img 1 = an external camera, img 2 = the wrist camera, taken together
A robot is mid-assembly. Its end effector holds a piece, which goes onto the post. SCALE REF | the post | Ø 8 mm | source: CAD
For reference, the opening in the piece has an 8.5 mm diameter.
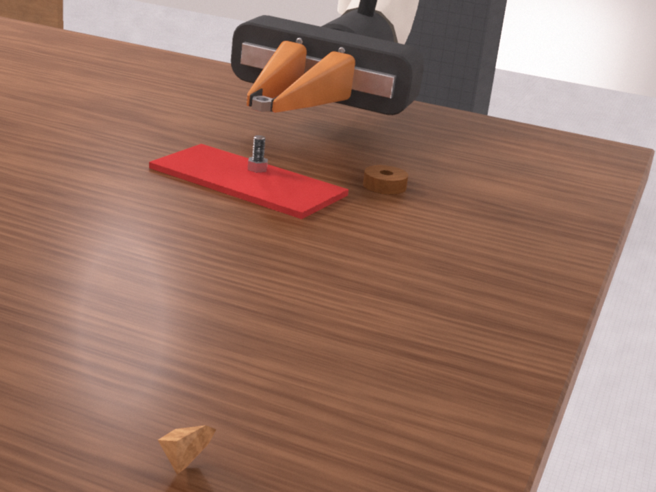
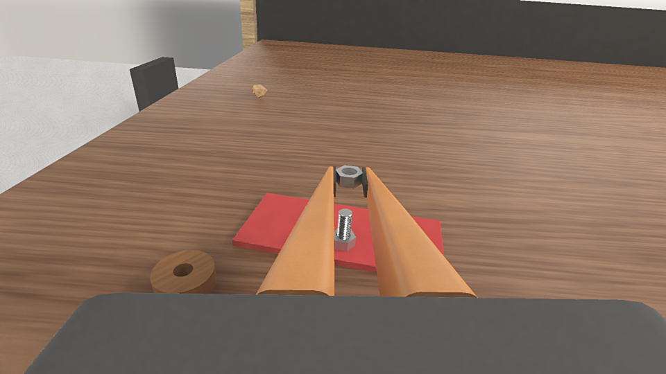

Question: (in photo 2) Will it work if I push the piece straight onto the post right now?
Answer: Yes. It's lined up and straight, so push it straight on.
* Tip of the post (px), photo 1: x=259, y=136
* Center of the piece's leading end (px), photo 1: x=261, y=108
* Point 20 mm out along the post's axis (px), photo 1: x=261, y=108
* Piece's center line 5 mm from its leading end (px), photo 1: x=262, y=101
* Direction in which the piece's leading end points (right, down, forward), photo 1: [-0.12, 0.90, 0.42]
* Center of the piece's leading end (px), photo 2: x=348, y=182
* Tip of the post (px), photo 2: x=345, y=212
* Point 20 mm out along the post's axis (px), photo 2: x=348, y=181
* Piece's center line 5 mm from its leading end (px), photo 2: x=349, y=174
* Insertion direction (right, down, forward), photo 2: [-0.06, 0.86, 0.51]
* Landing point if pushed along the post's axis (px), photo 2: x=345, y=212
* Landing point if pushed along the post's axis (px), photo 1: x=259, y=136
